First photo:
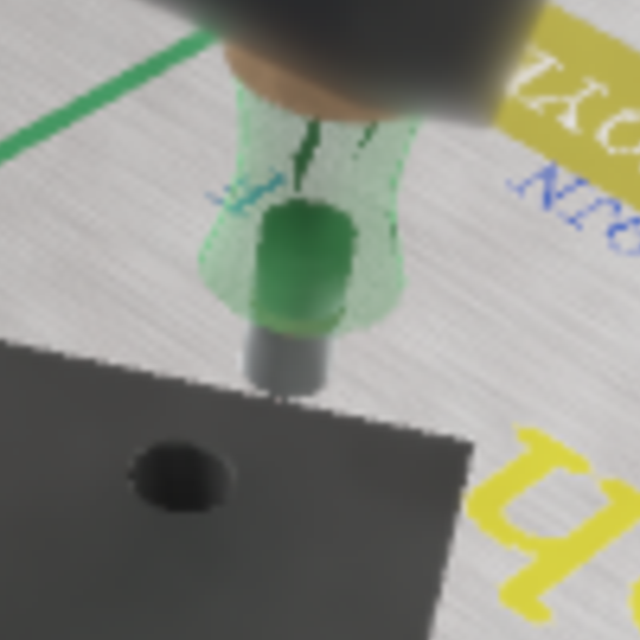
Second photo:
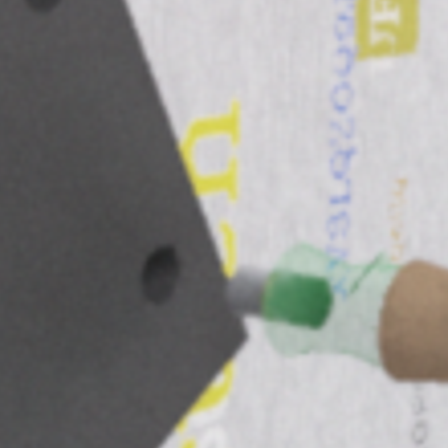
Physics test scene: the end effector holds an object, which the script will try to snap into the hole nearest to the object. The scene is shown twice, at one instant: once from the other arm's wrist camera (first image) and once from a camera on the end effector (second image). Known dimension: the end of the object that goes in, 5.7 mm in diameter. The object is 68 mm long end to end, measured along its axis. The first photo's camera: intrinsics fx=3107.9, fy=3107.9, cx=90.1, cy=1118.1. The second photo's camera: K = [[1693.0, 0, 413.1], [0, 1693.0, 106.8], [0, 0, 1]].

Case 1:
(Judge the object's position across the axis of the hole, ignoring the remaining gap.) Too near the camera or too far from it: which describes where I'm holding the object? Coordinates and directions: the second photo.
Too far from it.
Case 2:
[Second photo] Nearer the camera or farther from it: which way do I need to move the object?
Nearer the camera.
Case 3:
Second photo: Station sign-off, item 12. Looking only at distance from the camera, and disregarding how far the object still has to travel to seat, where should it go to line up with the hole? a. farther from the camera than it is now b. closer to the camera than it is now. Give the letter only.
b
